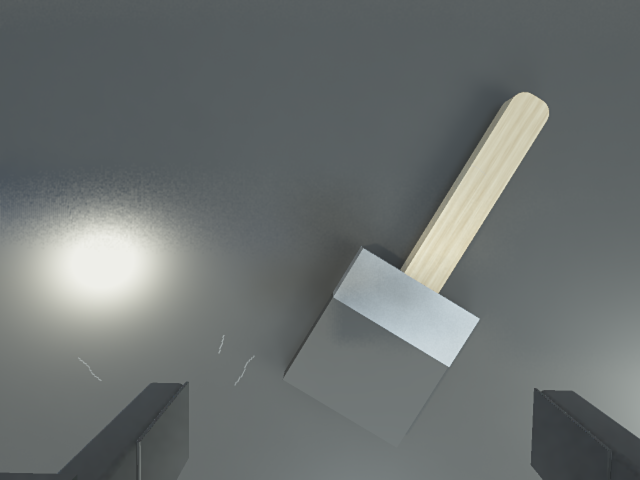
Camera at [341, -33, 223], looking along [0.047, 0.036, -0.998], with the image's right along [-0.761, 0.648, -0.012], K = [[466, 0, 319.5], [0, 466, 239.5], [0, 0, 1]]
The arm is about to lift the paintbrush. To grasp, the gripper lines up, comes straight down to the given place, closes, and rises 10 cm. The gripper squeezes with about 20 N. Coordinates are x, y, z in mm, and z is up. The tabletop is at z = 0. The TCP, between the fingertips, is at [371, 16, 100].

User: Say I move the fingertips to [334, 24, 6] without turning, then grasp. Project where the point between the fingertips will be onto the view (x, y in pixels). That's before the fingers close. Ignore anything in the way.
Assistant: [415, 296]

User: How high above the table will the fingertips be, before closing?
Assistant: 6 mm

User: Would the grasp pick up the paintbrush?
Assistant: Yes.
